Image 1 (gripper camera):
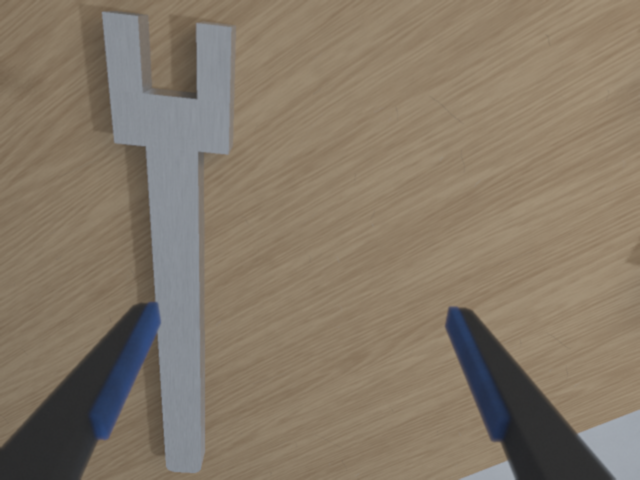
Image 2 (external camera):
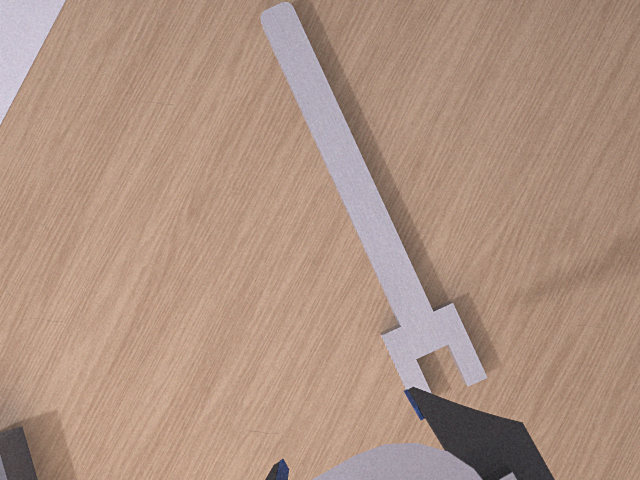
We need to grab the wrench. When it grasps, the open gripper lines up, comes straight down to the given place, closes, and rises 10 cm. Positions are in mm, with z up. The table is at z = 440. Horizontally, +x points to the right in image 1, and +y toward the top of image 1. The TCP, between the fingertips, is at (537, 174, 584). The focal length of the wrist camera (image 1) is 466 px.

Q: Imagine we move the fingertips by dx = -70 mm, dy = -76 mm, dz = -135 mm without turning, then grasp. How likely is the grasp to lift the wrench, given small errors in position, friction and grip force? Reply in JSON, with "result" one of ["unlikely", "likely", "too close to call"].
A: {"result": "likely"}

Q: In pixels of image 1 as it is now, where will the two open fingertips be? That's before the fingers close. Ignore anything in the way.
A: (123, 276) and (236, 278)
